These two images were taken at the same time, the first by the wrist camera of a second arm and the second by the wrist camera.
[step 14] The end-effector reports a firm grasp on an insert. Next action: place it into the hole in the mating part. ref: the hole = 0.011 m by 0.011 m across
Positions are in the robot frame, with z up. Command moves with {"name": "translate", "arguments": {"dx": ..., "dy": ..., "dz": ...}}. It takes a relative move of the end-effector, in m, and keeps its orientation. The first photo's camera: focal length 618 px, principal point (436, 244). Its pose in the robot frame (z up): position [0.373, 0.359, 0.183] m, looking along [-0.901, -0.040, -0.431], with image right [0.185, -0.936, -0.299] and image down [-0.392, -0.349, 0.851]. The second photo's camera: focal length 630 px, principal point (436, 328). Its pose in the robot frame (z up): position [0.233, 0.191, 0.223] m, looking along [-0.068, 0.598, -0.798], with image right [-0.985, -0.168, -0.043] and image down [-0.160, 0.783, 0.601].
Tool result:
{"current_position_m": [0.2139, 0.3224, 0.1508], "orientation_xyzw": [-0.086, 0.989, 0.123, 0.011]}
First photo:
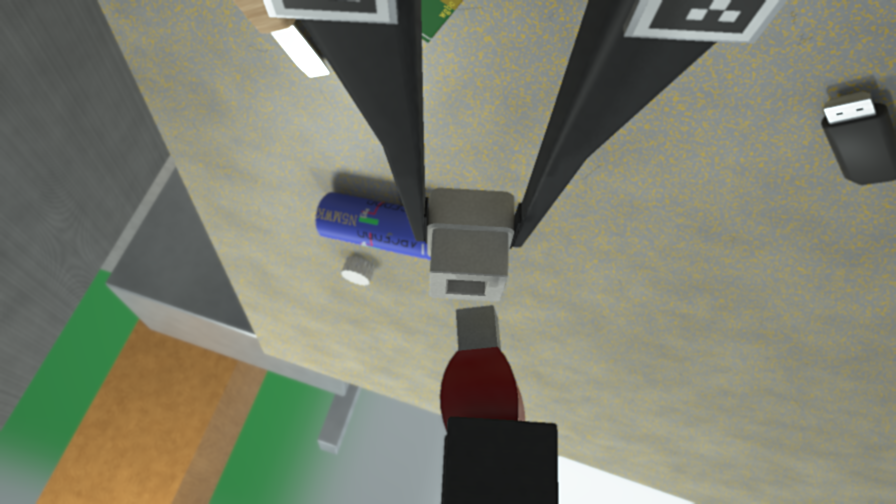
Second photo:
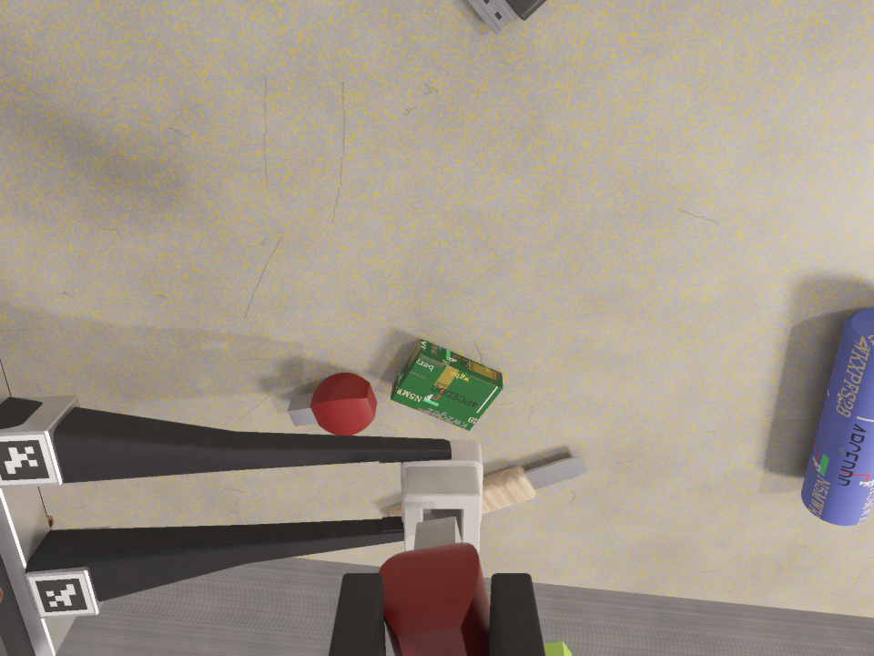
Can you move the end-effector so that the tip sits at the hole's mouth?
{"name": "translate", "arguments": {"dx": -0.0011, "dy": 0.0048, "dz": -0.0064}}
